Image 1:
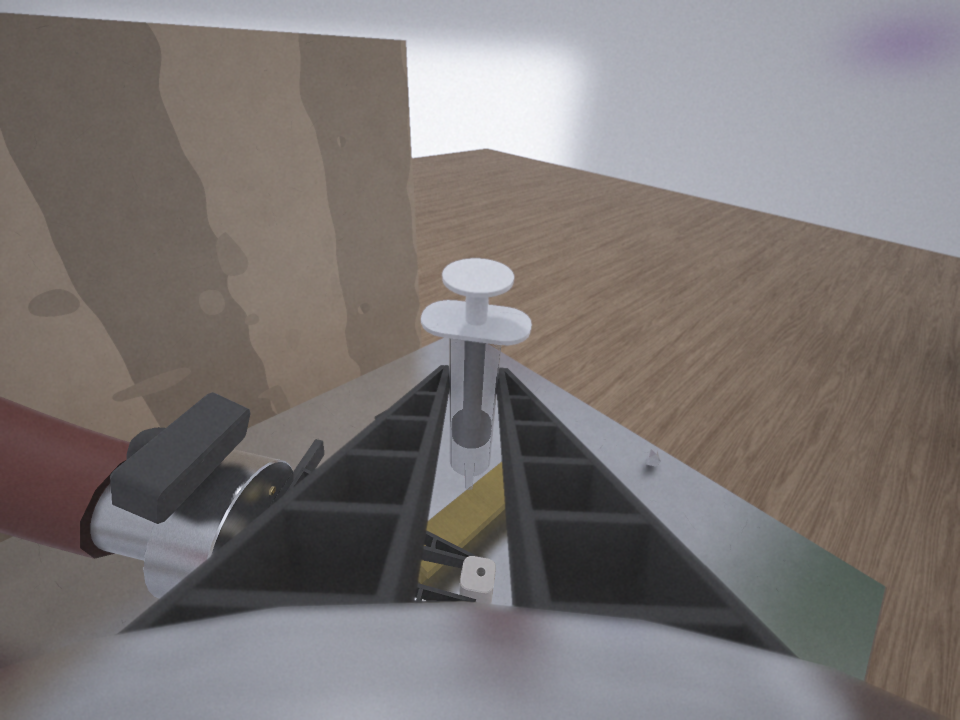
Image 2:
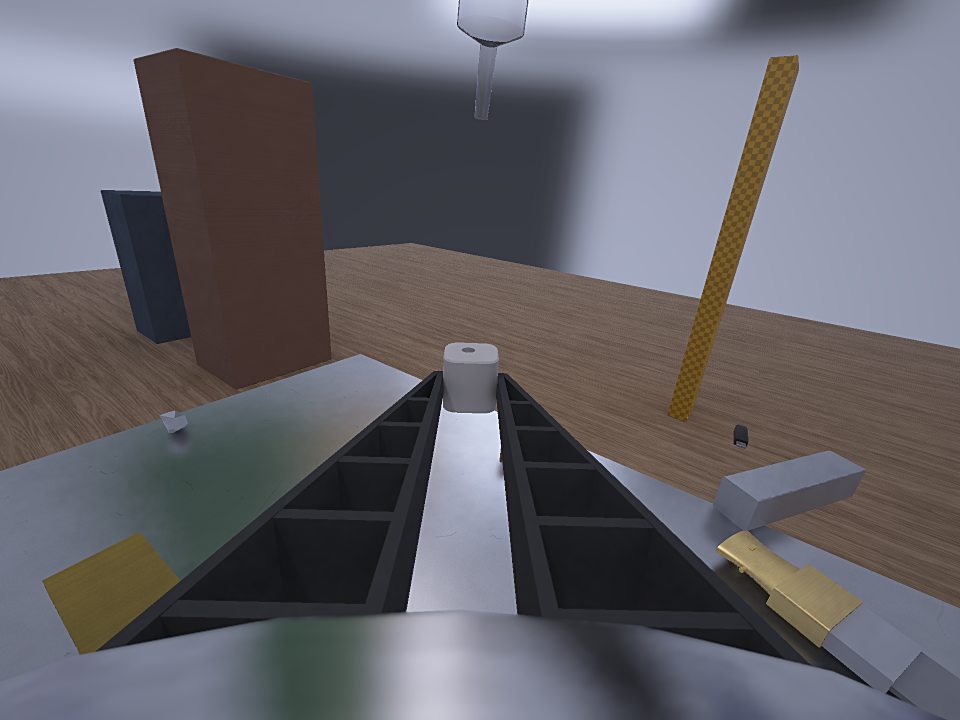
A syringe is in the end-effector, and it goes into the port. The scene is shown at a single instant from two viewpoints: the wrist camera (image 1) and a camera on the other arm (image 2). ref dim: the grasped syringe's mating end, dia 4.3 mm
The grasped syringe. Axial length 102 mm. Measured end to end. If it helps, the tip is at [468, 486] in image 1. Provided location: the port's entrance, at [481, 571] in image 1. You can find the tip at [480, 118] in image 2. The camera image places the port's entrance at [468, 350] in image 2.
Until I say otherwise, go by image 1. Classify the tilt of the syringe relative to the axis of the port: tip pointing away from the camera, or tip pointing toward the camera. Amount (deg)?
Away, 5°
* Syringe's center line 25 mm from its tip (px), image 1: [470, 450]
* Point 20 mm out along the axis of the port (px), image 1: [482, 550]
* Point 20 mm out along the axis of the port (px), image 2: [470, 293]
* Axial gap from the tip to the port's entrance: 69 mm
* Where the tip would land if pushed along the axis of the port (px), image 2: [471, 359]
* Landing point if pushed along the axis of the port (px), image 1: [464, 571]
